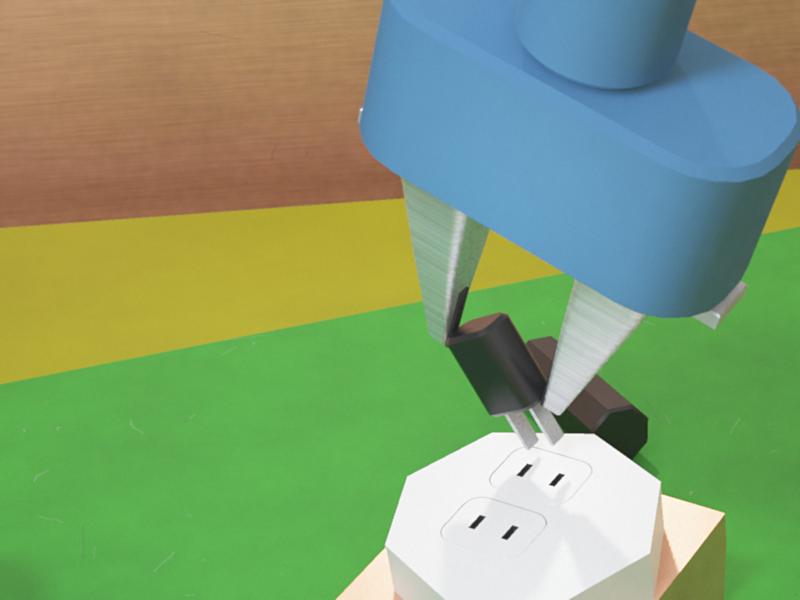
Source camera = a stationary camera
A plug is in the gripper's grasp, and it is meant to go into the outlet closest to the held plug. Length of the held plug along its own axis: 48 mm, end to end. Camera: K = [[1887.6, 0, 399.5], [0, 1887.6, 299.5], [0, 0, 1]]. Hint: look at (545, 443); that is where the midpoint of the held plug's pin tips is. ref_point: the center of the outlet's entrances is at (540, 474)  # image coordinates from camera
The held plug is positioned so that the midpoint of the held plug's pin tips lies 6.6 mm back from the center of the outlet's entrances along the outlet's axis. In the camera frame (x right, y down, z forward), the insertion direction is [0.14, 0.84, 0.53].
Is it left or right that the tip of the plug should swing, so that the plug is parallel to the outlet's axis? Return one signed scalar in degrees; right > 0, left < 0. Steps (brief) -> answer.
Tip at (545, 443)
30 mm back along its center line: (501, 370)
If it were straight, that would be at (536, 371)
The difference has a component of 34.8 px left
At about 3.0 px/mm, that's 34.8 / 3.0 = 11.6 mm
Its back end leans asin(11.6 / 30) = 23° that way, so its tip points right
=> -23
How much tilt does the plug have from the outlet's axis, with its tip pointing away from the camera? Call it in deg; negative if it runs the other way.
-18
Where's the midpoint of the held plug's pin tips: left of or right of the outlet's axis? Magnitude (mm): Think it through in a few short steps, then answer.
Tip at (545, 443), outlet at (540, 474)
Gap along the axis ≈ 6.6 mm
Pushed straight in, it lands at (547, 459)
Its miss has a component of 8.9 px right
Scale that way ≈ 2.95 px/mm
Offset = 8.9 / 2.95 = 3.0 mm
=> 3.0 mm right
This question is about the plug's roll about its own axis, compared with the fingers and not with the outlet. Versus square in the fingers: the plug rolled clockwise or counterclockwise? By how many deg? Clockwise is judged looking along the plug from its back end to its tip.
5° clockwise
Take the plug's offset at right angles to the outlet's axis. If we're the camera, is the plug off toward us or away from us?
away from us
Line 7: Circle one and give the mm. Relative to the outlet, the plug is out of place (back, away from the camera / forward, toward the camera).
Back, away from the camera, 8.3 mm
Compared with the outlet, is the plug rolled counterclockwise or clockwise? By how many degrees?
4° clockwise
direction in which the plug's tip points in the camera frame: [0.51, 0.84, 0.20]
